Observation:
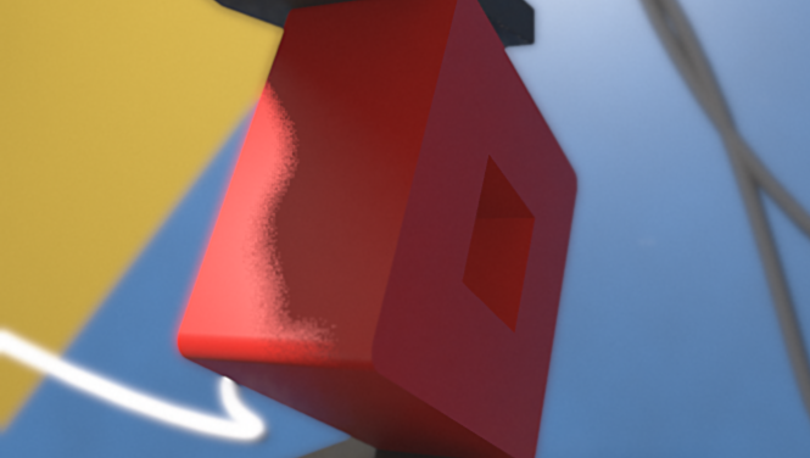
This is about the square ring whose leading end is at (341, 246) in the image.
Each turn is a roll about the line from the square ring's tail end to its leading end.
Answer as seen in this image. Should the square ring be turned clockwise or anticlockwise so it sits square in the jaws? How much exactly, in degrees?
25 degrees anticlockwise
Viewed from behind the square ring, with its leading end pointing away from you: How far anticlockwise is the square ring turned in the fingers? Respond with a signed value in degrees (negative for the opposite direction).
-25
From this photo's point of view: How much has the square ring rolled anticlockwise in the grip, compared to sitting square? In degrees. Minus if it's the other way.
-25
